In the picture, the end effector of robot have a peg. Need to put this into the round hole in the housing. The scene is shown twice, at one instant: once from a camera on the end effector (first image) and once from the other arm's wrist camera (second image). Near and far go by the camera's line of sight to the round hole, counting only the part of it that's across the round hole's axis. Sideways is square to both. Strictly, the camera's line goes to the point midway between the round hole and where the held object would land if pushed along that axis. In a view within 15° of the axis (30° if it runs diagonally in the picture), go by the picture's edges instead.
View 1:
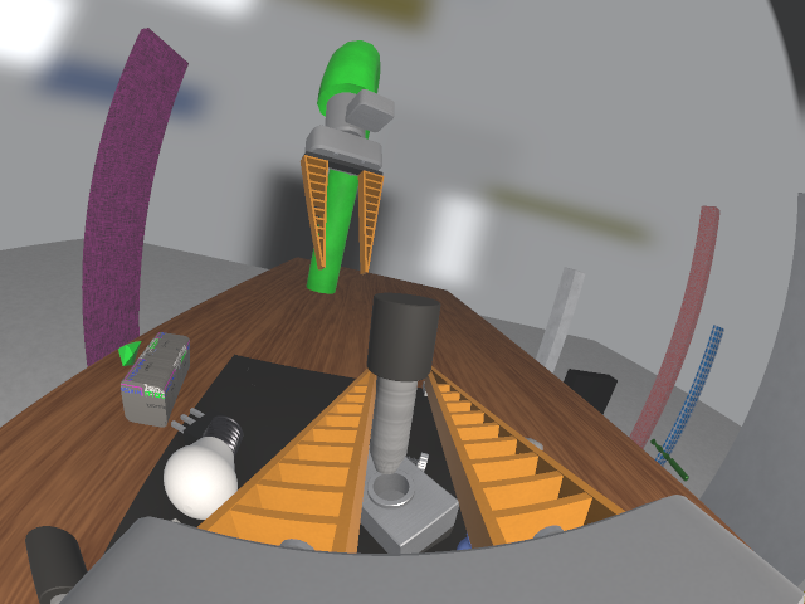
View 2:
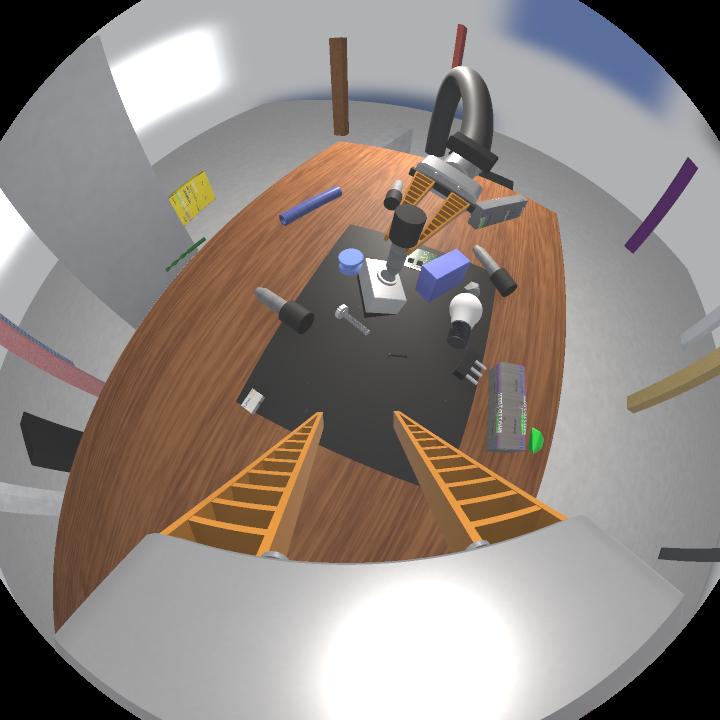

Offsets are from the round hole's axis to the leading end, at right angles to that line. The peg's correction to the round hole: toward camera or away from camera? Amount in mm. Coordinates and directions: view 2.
Away from camera, 4.5 mm.
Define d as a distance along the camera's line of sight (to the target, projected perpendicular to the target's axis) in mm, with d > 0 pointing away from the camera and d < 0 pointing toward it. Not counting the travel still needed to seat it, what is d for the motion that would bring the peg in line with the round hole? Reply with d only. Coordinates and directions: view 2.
4.5
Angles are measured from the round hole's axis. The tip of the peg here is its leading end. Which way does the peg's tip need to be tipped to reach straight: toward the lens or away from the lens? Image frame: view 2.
Toward the lens, by 12°.
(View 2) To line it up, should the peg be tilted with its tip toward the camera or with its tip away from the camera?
Tilt it 12° with its tip toward the camera.
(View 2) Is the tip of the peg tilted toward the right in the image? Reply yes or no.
yes
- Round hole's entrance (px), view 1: (391, 486)
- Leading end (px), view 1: (385, 467)
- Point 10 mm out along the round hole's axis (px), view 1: (390, 476)
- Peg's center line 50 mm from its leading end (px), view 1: (396, 388)
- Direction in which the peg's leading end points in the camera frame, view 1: [-0.12, 0.98, 0.17]
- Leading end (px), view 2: (392, 271)
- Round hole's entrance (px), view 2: (388, 275)
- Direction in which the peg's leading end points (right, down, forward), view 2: [-0.08, 0.31, 0.95]
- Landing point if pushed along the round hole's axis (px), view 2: (388, 278)
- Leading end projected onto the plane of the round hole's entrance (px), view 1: (386, 480)
